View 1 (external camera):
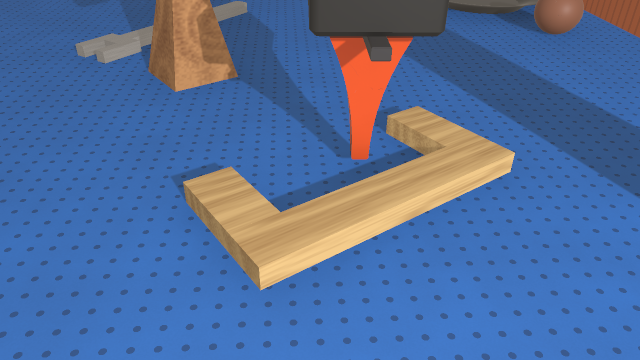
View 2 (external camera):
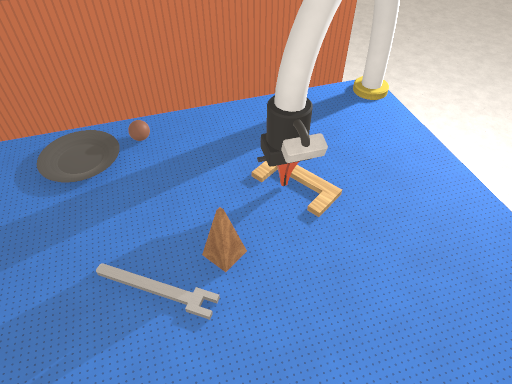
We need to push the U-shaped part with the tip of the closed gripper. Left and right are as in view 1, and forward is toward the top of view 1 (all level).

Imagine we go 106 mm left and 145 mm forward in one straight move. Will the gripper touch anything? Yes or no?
Yes
